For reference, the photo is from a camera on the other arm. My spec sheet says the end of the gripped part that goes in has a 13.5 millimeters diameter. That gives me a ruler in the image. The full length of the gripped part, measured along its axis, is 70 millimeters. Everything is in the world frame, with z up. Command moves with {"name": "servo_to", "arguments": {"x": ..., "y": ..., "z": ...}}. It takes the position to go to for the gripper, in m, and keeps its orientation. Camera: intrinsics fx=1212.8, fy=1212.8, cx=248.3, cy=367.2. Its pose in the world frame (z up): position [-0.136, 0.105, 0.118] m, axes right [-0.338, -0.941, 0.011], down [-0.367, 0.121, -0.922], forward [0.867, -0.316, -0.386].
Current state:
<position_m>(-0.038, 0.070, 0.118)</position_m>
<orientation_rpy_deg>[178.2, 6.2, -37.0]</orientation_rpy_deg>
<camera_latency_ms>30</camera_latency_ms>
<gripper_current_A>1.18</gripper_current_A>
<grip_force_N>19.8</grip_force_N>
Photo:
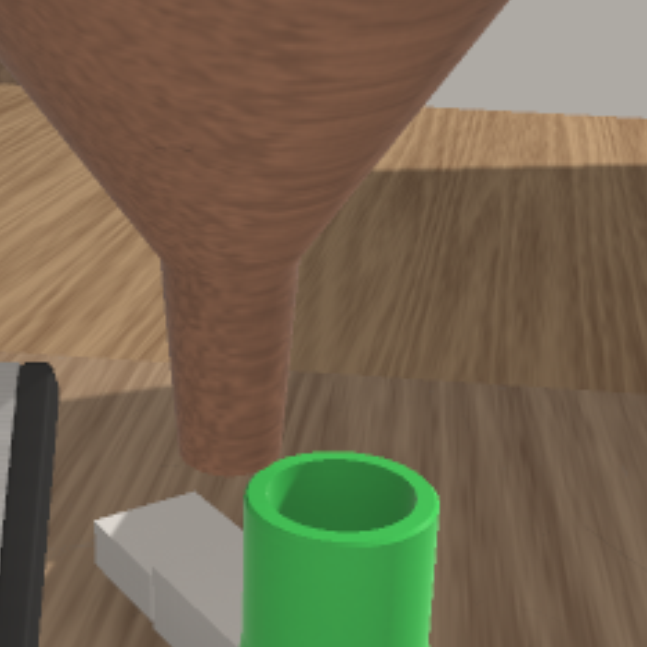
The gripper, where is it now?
(-0.038, 0.070, 0.118)
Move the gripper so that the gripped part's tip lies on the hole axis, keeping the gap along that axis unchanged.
{"name": "servo_to", "arguments": {"x": -0.045, "y": 0.060, "z": 0.118}}
